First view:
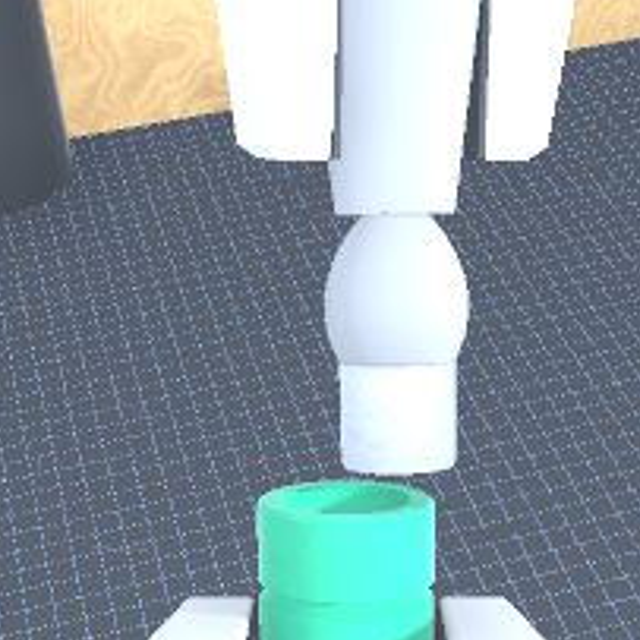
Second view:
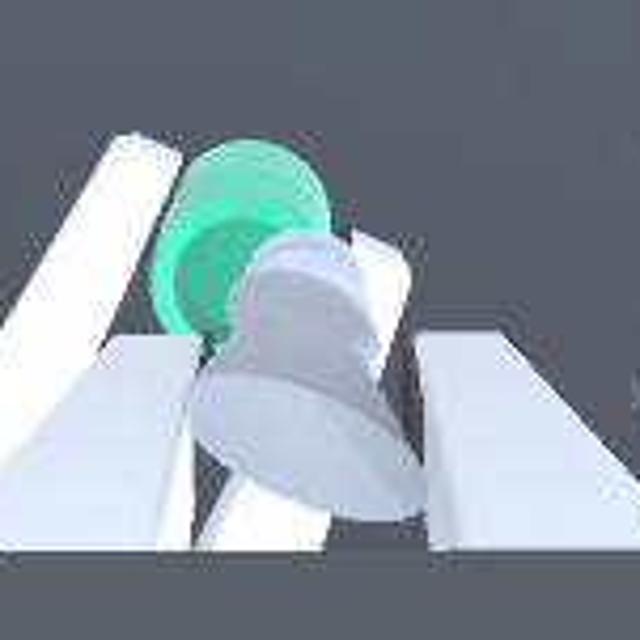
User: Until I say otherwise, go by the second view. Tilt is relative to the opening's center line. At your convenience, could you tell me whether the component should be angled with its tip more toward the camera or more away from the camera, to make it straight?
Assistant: Toward
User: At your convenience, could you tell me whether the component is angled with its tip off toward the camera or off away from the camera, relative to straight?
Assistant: Away
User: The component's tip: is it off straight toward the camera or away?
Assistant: Away, by 3°.
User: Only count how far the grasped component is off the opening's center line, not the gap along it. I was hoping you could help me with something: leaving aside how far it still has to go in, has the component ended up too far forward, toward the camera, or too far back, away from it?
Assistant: forward
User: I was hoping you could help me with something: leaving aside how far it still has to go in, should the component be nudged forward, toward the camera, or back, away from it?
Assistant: back
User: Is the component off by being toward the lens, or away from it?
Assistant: Toward the lens, 0.8 mm.
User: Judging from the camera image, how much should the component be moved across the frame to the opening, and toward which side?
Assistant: 5.1 mm toward the left
